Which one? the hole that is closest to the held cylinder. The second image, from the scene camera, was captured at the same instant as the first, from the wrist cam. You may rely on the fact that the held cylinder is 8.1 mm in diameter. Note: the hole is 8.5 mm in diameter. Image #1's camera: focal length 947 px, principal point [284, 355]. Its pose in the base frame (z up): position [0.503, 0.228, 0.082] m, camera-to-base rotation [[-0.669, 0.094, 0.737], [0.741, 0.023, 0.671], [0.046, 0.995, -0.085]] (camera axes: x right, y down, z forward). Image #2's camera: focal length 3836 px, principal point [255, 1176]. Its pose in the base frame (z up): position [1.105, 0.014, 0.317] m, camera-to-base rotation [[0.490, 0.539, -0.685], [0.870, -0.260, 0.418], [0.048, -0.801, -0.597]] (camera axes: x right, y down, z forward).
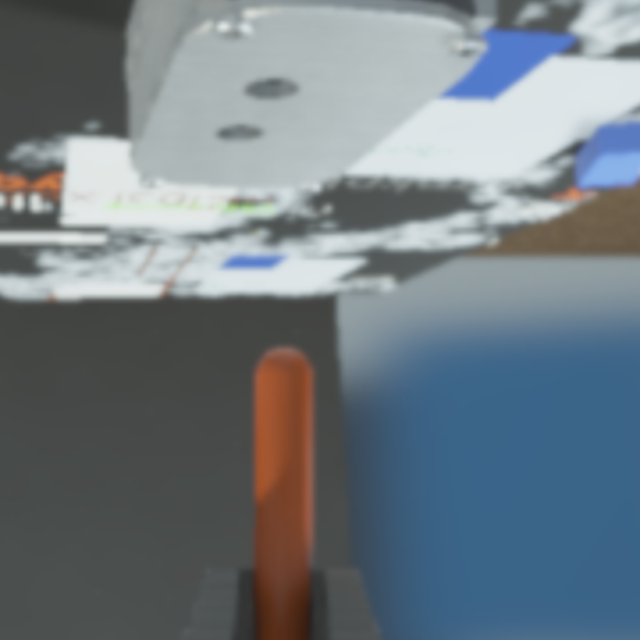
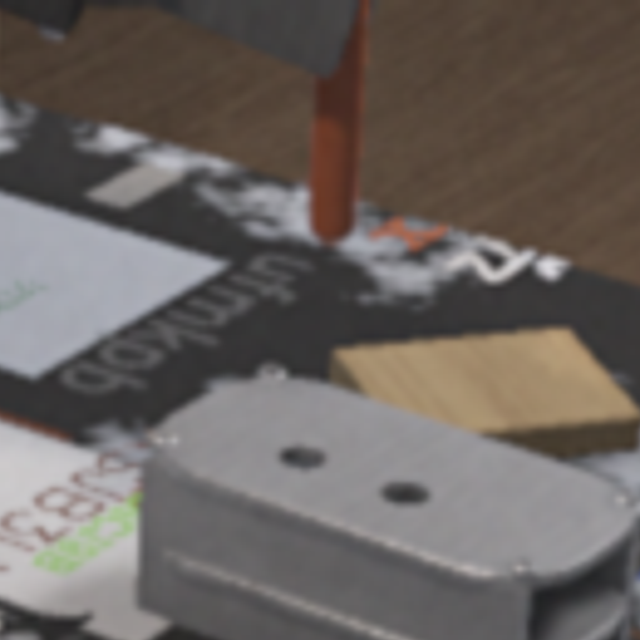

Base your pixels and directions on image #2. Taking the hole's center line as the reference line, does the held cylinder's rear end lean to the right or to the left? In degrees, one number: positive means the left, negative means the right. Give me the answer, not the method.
1
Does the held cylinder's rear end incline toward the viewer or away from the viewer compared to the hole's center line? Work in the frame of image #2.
Toward
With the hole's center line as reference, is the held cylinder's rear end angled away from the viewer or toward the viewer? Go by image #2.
Toward
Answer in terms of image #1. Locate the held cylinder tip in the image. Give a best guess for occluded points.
[284, 348]
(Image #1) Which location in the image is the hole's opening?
[271, 89]
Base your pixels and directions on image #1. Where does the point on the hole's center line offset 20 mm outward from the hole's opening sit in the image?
[277, 221]
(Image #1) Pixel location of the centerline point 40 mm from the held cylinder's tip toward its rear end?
[281, 624]
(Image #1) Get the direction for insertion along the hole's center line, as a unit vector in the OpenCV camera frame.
[-0.05, -1.00, 0.08]
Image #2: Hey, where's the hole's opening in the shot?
[302, 457]
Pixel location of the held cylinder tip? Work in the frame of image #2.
[331, 242]
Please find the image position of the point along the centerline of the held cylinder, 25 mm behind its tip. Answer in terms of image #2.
[338, 95]
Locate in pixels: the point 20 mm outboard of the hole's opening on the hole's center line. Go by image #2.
[309, 346]
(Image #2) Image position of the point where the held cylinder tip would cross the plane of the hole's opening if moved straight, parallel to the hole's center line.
[317, 460]
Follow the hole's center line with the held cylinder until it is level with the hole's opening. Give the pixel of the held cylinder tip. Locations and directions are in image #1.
[272, 95]
